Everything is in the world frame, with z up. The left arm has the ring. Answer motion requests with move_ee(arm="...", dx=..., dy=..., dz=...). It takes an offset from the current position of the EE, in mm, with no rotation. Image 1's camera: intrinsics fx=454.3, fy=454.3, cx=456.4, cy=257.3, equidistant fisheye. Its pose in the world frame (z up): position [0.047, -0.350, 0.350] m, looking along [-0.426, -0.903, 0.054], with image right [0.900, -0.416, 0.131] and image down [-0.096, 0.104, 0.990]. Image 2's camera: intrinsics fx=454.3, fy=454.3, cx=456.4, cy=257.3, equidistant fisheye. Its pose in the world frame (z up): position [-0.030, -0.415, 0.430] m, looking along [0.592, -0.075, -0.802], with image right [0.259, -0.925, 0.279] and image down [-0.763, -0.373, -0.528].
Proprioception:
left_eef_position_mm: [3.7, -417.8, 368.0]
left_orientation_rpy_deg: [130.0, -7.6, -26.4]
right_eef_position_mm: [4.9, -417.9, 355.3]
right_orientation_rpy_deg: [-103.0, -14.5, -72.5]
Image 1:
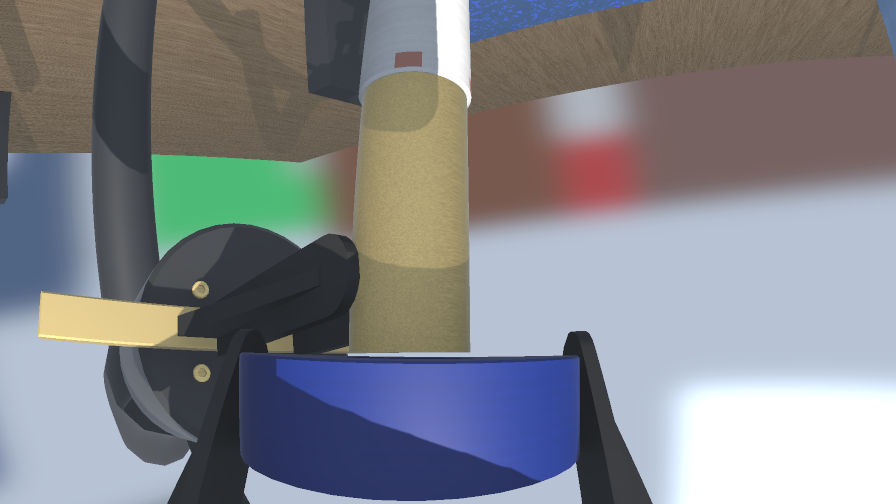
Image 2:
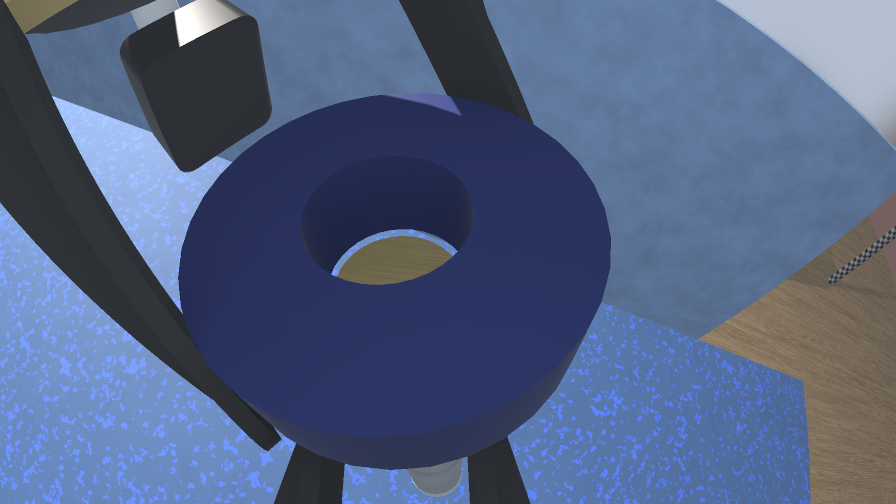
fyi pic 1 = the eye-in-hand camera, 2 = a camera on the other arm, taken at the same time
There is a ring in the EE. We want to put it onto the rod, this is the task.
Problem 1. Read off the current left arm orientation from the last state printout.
[130.0, -7.6, -26.4]
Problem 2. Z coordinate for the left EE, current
368.0 mm
